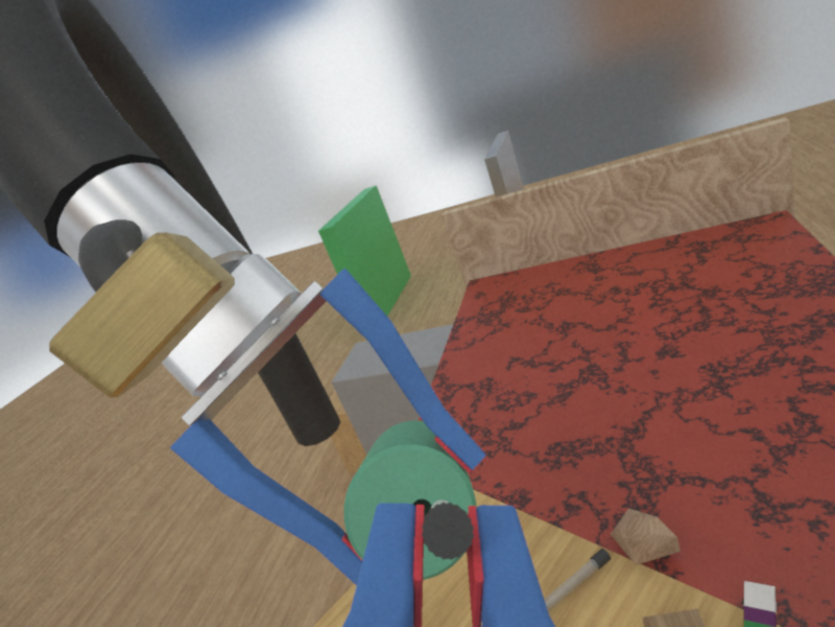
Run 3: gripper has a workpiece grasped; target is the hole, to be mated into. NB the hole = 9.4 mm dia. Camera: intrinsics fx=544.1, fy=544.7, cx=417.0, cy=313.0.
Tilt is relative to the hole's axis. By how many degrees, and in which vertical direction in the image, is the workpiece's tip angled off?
14° down
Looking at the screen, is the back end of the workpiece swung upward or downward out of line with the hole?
upward
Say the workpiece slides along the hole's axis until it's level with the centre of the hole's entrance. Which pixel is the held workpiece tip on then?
(440, 487)
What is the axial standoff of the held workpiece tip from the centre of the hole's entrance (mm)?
36.2
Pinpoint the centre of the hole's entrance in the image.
(421, 510)
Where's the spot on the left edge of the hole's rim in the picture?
(410, 510)
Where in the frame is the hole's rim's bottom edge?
(421, 521)
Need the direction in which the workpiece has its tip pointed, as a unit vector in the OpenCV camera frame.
[0.03, 0.31, 0.95]
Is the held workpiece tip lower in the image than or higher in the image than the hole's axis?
Higher
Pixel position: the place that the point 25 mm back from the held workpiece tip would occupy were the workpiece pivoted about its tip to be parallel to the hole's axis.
(443, 534)
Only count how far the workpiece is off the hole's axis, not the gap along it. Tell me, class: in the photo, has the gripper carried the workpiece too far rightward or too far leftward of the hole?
It has carried it too far rightward.
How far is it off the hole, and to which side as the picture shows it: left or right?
7.8 mm to the right
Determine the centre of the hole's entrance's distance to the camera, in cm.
24.8 cm
